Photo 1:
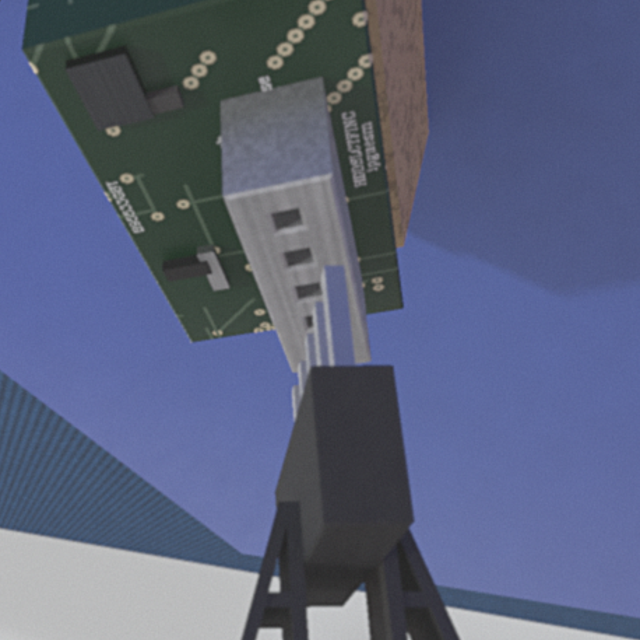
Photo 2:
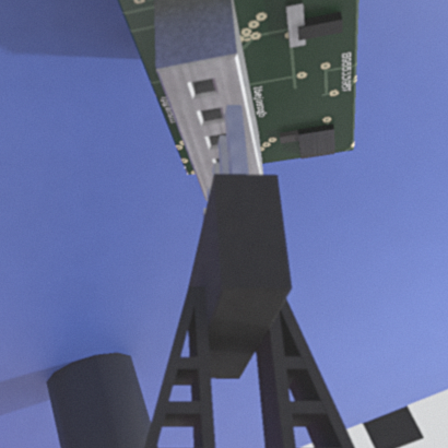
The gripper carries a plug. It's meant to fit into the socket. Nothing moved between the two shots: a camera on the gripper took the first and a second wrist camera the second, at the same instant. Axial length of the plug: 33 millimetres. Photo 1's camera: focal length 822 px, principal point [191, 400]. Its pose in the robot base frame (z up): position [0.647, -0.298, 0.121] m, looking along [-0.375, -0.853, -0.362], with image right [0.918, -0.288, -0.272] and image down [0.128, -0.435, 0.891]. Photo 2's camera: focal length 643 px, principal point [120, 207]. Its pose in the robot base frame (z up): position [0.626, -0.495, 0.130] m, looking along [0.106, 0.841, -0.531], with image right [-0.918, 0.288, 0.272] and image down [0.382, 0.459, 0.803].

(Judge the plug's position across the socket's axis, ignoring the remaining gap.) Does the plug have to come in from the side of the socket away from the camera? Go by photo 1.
Yes
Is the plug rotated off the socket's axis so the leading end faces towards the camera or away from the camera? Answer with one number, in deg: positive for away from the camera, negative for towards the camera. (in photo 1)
-2.0
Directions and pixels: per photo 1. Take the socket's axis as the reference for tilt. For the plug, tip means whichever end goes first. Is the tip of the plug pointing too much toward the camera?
Yes
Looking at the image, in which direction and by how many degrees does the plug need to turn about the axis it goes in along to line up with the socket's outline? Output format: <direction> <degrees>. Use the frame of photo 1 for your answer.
counterclockwise 16.7
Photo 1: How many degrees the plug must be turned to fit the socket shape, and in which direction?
16.7° counterclockwise
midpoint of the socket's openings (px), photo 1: [309, 293]
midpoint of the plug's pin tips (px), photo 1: [314, 337]
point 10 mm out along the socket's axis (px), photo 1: [314, 355]
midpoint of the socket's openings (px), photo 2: [218, 141]
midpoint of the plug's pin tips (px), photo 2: [219, 166]
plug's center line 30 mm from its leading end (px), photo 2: [231, 325]
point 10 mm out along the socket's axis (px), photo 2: [222, 187]
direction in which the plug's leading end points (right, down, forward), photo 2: [0.02, -0.86, 0.51]
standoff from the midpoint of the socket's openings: 6.4 mm
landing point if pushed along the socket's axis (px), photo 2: [217, 137]
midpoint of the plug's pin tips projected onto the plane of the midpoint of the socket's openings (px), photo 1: [311, 298]
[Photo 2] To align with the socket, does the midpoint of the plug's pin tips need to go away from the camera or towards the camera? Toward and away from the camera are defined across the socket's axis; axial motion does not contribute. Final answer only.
away
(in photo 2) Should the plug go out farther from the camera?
Yes
